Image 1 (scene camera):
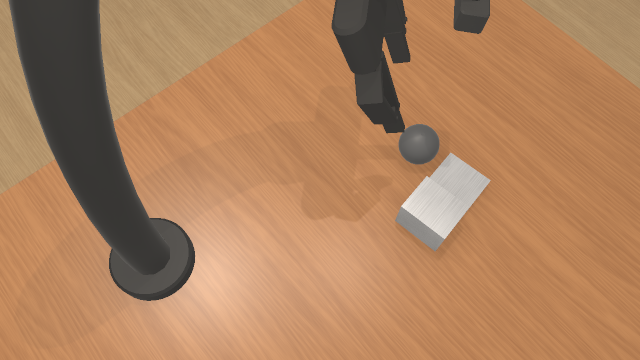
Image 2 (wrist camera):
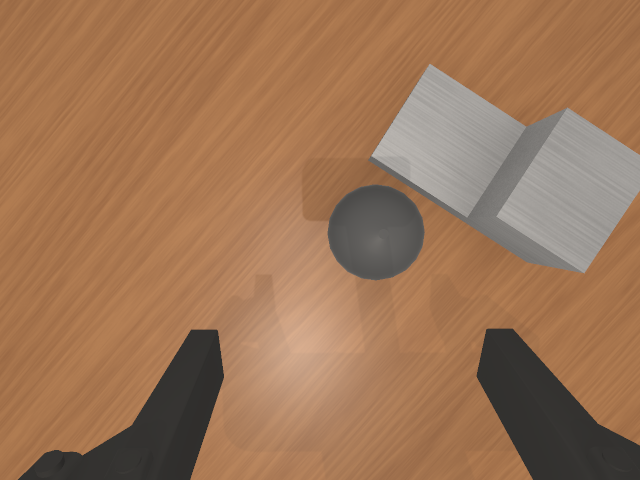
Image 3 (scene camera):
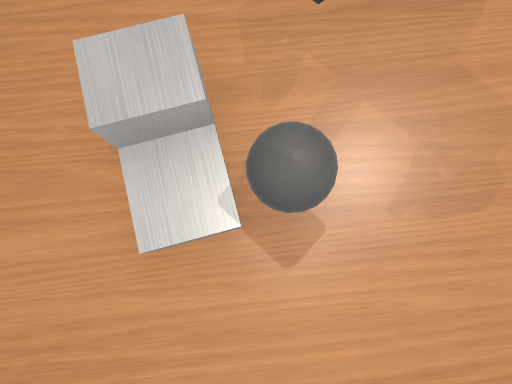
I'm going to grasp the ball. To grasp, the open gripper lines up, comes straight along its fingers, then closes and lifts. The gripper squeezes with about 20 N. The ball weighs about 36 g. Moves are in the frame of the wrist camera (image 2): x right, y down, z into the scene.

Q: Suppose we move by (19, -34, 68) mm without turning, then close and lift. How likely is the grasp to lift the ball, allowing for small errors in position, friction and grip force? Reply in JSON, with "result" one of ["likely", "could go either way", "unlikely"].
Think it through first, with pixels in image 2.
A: Open fingertips: (295, 245) and (459, 245)
Their height above the table: 27 mm
Way in: clear.
The fingers overlap it by 19 mm from their tips.
Width at the pads: 46 mm
Once gripped, the pads press on it about 10° from head-on.
Weight: about 36 g
Center of mass: (375, 232)
The pads can hold that.
Answer: {"result": "likely"}

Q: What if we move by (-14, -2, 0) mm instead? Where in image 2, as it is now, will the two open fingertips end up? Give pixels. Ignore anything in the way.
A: (177, 349) and (437, 349)

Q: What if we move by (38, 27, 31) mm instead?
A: (336, 396) and (541, 395)

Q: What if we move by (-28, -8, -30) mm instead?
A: (66, 359) and (418, 358)

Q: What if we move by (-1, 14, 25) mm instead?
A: (236, 369) and (449, 368)
